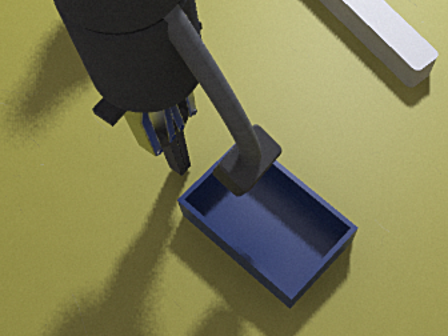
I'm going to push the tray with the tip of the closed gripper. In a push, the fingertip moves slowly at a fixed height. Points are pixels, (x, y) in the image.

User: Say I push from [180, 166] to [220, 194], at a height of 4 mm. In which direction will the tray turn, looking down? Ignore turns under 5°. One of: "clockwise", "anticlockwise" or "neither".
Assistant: neither
